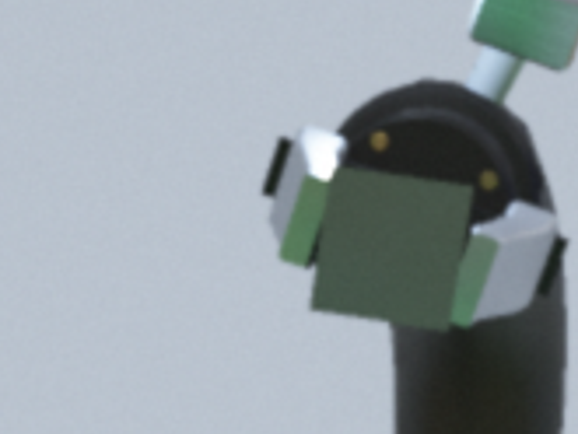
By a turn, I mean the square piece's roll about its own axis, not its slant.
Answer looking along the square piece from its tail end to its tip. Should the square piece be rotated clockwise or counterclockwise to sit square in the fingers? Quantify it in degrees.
Counterclockwise, 11 degrees
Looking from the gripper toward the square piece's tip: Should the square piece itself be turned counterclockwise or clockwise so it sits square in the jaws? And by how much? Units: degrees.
Counterclockwise, 11 degrees
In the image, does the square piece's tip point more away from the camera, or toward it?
Toward
